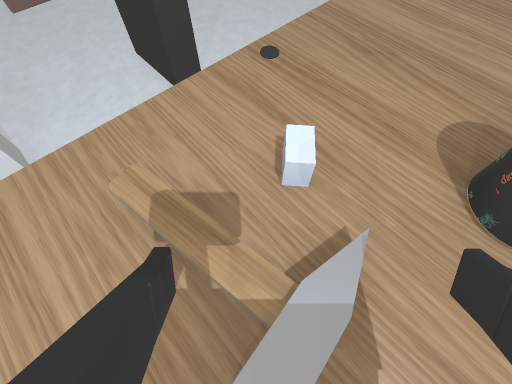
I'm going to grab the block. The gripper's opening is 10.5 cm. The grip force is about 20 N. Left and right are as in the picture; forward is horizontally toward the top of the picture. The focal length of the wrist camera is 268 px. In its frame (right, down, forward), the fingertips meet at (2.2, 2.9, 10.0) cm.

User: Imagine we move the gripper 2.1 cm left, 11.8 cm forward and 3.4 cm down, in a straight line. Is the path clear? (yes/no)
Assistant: yes

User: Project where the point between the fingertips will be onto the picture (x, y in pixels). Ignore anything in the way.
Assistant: (256, 110)

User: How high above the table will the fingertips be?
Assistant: 5.5 cm

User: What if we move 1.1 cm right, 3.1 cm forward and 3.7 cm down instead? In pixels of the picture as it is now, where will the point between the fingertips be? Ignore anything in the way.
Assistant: (316, 229)

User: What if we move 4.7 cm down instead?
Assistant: (297, 291)
